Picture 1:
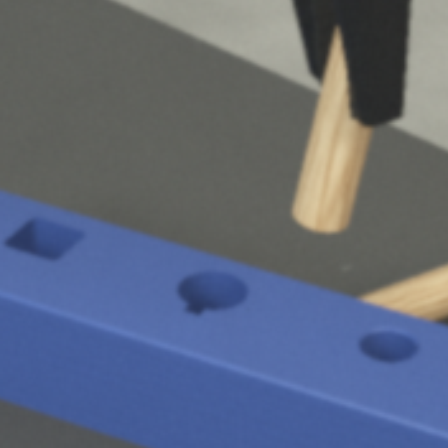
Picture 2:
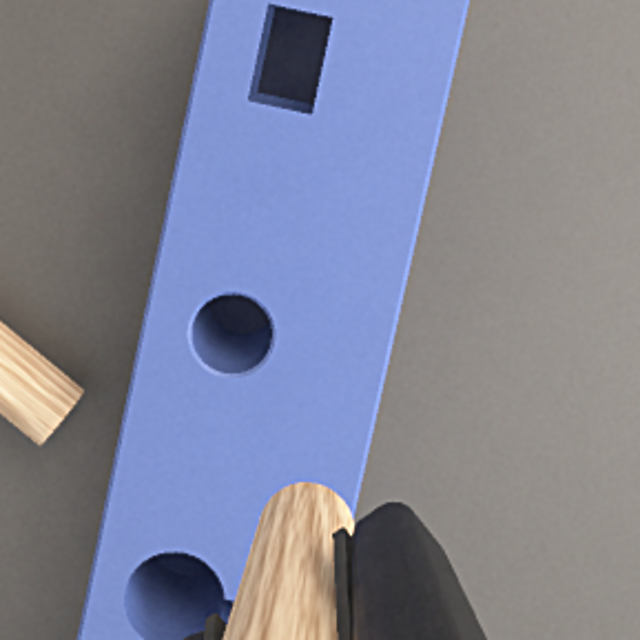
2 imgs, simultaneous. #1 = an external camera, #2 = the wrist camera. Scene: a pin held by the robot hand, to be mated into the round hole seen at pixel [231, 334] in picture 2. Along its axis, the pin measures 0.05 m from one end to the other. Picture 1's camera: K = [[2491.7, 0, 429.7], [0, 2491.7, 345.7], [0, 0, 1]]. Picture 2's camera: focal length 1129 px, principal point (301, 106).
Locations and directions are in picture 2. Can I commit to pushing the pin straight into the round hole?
No. Swing the pin's back end 2.8 deg right and 8.7 deg away from the camera, pivoting on its tip. Move the pin 12.7 mm left and 10.9 mm toward the camera. Then slide it straight in.
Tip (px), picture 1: (320, 216)
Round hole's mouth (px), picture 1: (388, 344)
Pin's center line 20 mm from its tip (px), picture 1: (343, 123)
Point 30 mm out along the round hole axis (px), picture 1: (399, 212)
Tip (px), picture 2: (306, 532)
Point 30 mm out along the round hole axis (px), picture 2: (208, 407)
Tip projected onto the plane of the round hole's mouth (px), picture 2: (310, 426)
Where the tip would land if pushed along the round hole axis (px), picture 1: (312, 363)
